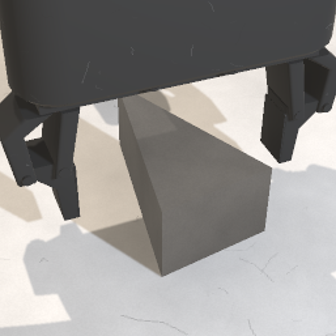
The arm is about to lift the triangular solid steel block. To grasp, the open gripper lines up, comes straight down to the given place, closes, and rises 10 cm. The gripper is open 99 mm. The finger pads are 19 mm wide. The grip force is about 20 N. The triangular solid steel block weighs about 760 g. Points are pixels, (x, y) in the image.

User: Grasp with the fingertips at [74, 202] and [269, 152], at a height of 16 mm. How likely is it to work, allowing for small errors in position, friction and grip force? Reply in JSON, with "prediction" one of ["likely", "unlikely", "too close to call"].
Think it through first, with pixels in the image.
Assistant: Way in: clear.
The fingers overlap it by 22 mm from their tips.
Width at the pads: 38 mm
Once gripped, the pads press on it about 15° from head-on.
Weight: about 760 g
Center of mass: [180, 182], 7 mm horizontally from the middle of where it's gripped
The pads can hold that.
Answer: {"prediction": "likely"}
